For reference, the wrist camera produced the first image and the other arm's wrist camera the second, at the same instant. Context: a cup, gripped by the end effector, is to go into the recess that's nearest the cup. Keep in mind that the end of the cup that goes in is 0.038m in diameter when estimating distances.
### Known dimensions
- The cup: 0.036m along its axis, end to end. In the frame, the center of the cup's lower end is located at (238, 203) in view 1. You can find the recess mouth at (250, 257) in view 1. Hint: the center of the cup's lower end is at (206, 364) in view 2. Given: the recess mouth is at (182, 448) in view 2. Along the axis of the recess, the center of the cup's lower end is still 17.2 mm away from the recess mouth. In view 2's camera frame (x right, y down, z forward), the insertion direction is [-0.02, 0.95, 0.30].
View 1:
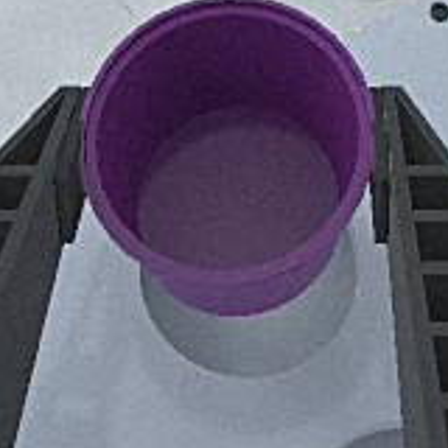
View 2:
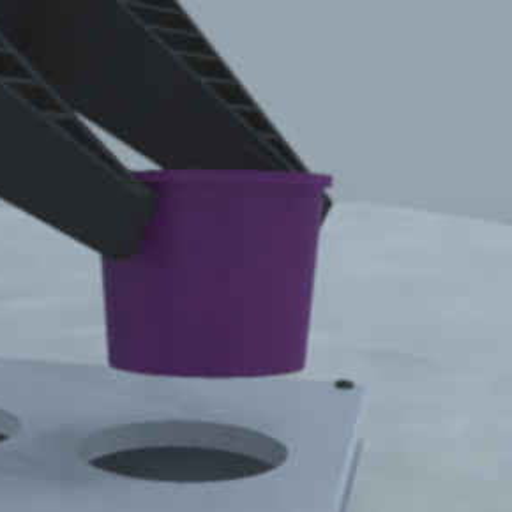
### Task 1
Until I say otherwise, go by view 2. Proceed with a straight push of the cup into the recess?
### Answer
No. Swing the cup's rear end 6° closer to the camera, pivoting on its bottom. Move the cup 4.3 mm left. Then push it straight in.
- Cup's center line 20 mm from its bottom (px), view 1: (232, 164)
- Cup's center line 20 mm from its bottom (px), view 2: (208, 260)
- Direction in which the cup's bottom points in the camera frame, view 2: [-0.01, 0.98, 0.21]
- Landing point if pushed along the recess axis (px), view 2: (203, 449)
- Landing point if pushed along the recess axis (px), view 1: (236, 239)

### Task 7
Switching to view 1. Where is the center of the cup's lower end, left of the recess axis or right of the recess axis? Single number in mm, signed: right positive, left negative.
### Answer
-2.7

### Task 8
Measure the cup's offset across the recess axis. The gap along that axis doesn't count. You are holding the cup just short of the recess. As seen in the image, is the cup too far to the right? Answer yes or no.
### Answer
No
